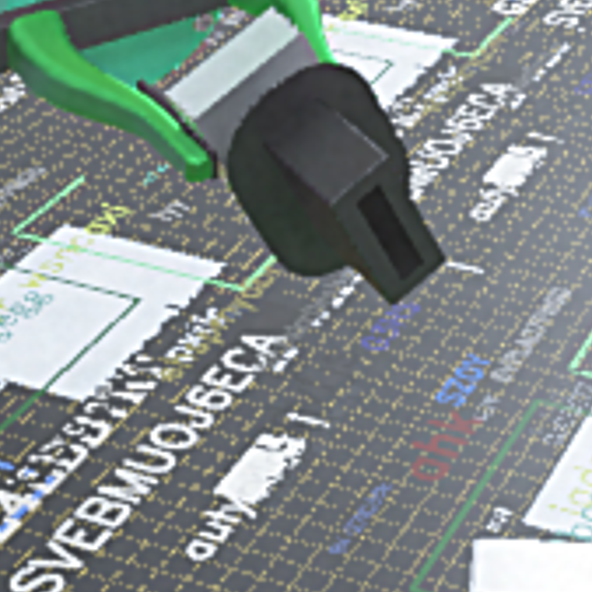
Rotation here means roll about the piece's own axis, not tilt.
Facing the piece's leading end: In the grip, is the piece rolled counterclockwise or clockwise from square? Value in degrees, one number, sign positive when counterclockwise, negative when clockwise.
27
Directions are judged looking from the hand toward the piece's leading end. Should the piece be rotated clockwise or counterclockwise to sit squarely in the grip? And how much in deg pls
27 deg counterclockwise
